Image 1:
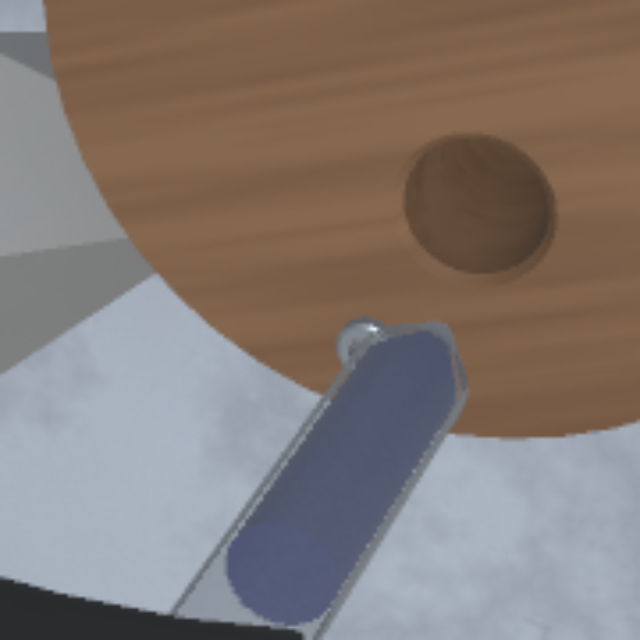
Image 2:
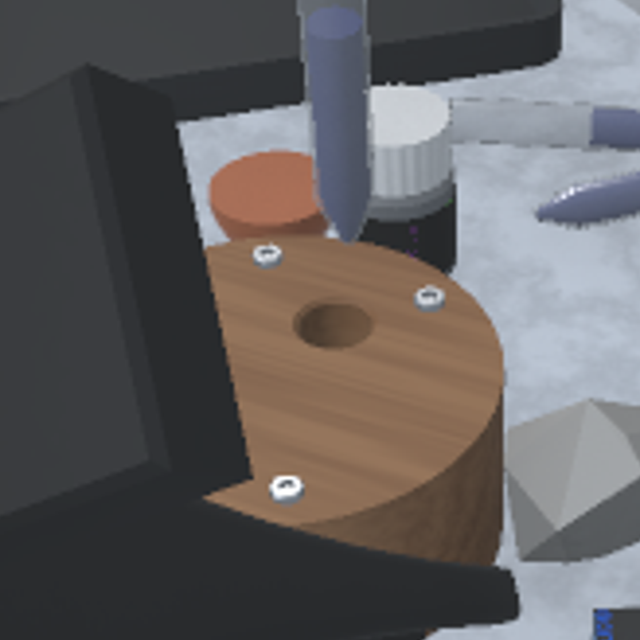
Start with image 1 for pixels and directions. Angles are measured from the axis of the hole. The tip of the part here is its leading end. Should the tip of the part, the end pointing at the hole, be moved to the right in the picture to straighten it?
No
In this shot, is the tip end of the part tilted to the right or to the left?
It's tilted to the right.
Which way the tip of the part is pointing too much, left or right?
It points too much to the right.
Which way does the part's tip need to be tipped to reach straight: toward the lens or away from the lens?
Toward the lens, by 2°.
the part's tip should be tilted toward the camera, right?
yes
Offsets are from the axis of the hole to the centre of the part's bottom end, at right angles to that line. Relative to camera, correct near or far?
Near
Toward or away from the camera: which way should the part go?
Toward the camera
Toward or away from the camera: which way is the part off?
Away from the camera
